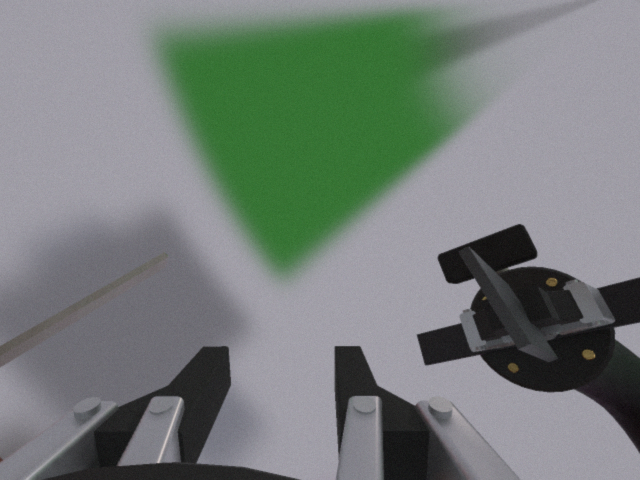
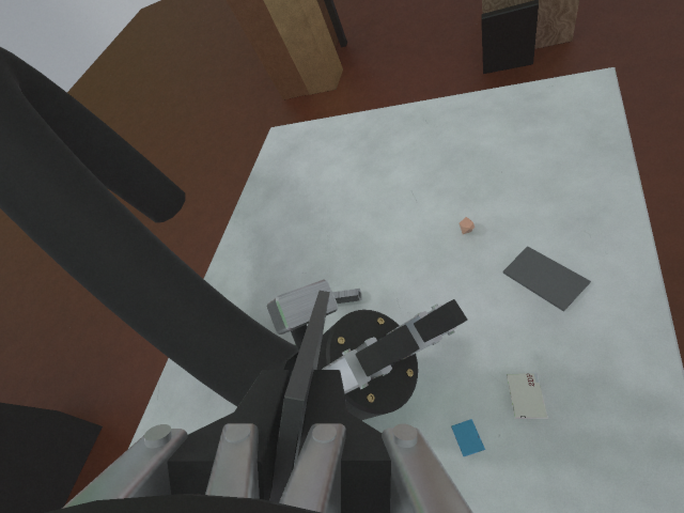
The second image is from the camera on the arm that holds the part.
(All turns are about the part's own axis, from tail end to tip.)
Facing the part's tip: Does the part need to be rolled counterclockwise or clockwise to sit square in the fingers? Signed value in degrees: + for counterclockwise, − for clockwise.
-10.2
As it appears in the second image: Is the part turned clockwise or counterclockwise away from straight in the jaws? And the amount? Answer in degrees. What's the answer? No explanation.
10.2 degrees clockwise
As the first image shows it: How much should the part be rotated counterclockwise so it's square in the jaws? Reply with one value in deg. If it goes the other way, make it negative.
-10.2
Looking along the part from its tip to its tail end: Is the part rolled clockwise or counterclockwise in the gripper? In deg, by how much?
10.2 degrees counterclockwise
